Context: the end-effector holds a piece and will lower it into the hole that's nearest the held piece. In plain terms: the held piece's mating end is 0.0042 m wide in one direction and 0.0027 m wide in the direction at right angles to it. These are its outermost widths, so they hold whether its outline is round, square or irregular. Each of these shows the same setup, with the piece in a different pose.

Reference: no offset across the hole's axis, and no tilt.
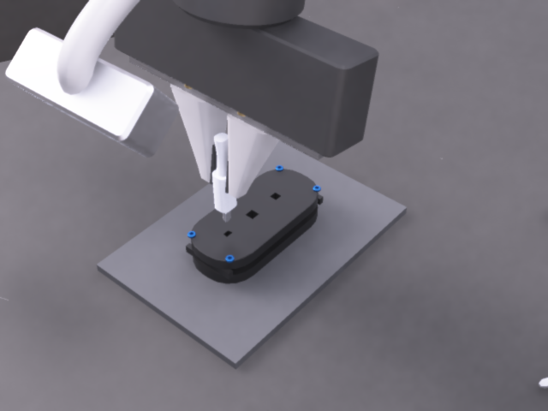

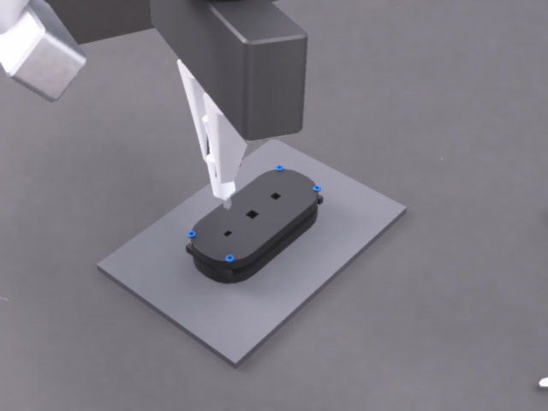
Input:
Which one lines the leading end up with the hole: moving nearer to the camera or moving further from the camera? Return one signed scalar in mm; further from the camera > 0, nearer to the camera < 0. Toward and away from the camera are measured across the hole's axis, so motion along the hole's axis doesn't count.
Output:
0
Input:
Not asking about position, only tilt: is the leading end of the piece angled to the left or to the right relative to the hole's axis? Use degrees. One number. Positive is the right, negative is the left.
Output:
6
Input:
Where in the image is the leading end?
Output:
(228, 208)
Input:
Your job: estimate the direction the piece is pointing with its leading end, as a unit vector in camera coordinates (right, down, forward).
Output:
[0.12, 0.79, 0.60]

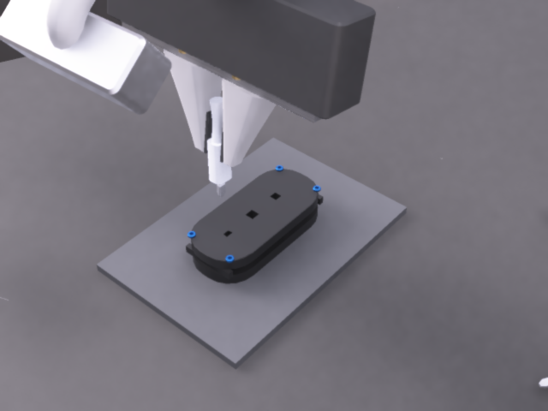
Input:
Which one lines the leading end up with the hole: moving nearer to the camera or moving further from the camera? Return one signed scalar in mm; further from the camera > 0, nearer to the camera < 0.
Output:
-2
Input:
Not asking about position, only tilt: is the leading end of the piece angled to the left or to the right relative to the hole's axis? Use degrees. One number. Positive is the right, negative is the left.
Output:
-1
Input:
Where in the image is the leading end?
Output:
(221, 196)
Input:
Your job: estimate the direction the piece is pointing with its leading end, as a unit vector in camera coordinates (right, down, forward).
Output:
[0.00, 0.82, 0.57]

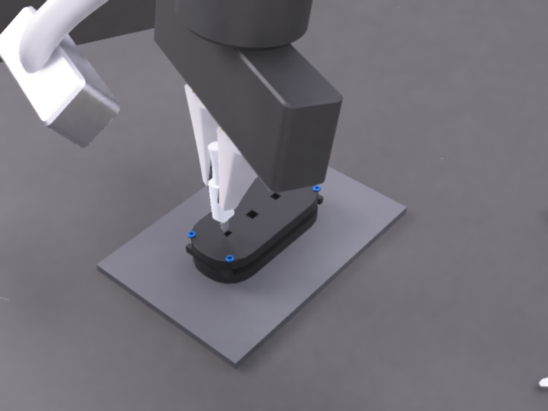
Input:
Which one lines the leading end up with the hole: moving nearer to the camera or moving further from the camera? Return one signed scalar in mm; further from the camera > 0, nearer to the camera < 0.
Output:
1
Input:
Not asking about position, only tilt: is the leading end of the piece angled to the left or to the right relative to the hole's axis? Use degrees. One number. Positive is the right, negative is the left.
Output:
2
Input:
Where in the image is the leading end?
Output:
(225, 230)
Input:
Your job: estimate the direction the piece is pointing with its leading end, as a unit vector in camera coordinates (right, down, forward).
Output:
[0.04, 0.76, 0.65]

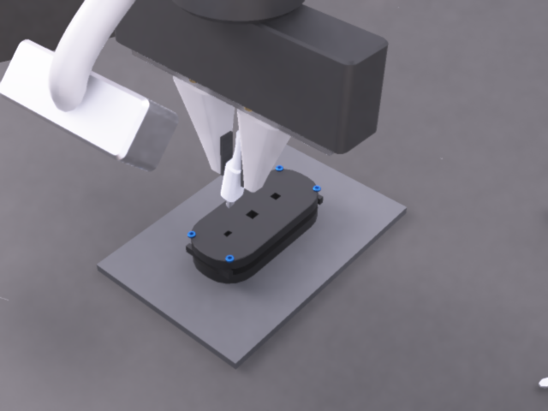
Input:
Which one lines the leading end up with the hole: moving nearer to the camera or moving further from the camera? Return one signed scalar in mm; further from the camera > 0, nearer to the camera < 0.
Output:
2
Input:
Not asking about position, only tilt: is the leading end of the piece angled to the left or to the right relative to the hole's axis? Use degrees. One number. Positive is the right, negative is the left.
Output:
-9
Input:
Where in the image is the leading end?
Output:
(229, 206)
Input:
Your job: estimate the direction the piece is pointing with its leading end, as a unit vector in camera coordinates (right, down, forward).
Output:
[-0.17, 0.61, 0.78]

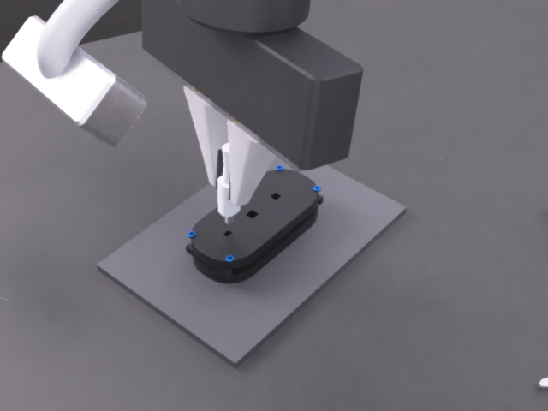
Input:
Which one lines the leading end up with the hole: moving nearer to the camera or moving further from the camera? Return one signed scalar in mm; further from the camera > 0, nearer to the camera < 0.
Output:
-3
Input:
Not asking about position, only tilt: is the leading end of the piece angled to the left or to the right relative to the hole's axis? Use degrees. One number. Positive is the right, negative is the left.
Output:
-3
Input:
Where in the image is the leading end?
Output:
(229, 223)
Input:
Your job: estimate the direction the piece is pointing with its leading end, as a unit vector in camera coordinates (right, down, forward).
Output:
[-0.05, 0.68, 0.73]

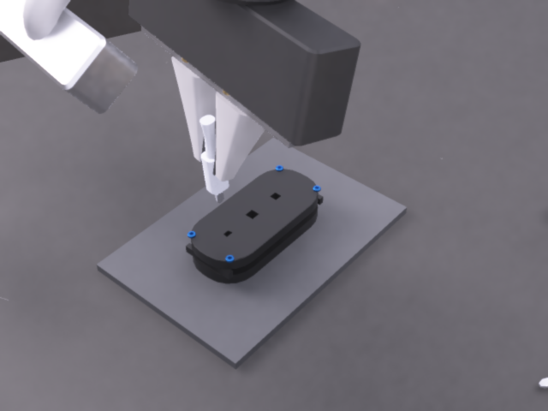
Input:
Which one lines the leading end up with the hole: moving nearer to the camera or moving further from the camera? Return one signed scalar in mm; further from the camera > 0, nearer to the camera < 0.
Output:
-3
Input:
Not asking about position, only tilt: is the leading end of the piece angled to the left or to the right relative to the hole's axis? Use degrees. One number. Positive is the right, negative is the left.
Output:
3
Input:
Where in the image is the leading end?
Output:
(220, 201)
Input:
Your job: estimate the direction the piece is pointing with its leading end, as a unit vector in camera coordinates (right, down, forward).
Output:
[0.06, 0.69, 0.72]

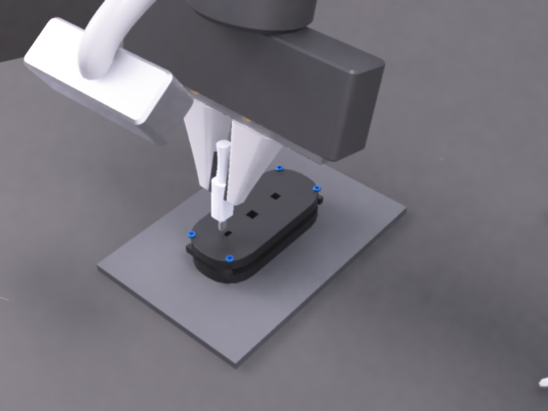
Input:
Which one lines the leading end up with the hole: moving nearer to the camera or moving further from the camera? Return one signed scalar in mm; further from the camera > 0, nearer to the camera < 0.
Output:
-1
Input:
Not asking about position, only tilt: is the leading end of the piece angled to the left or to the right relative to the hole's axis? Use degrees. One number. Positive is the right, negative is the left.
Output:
-4
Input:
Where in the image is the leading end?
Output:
(221, 230)
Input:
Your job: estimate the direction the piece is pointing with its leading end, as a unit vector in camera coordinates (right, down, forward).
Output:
[-0.06, 0.78, 0.62]
